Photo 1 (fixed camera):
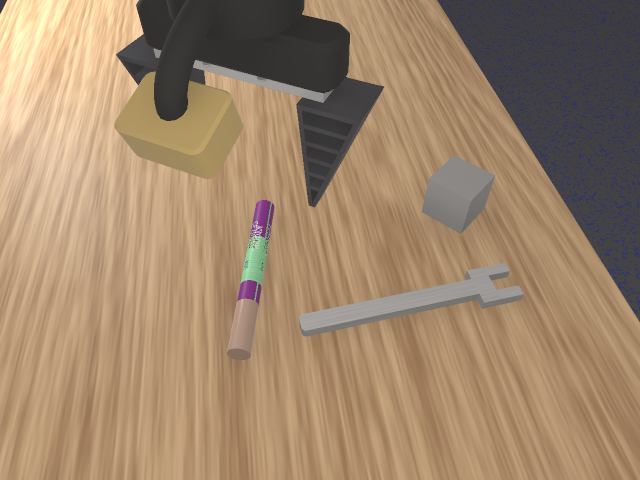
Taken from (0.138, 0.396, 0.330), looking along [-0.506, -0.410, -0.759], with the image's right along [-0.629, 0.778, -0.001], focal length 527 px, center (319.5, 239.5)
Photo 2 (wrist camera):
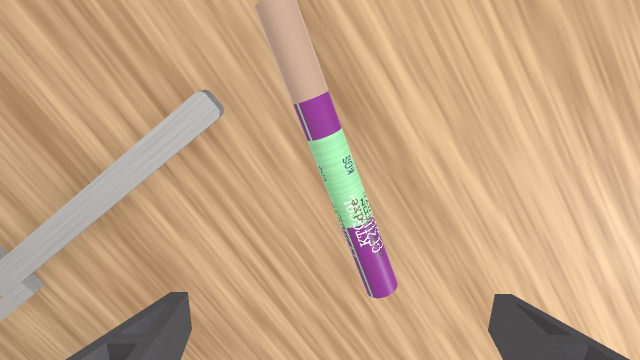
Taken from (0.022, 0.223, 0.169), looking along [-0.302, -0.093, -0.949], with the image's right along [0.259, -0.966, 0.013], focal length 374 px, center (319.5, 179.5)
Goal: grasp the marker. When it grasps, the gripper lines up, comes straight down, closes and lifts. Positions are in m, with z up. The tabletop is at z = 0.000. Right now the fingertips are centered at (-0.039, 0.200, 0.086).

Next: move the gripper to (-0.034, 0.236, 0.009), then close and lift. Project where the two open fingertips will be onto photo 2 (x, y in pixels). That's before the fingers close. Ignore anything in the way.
(165, 173) and (345, 175)

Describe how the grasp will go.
A finger hits the marker on the way in.

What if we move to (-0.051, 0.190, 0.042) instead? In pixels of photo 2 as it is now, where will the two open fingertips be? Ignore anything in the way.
(246, 270) and (451, 271)

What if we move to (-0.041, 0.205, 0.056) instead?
(199, 256) and (434, 258)
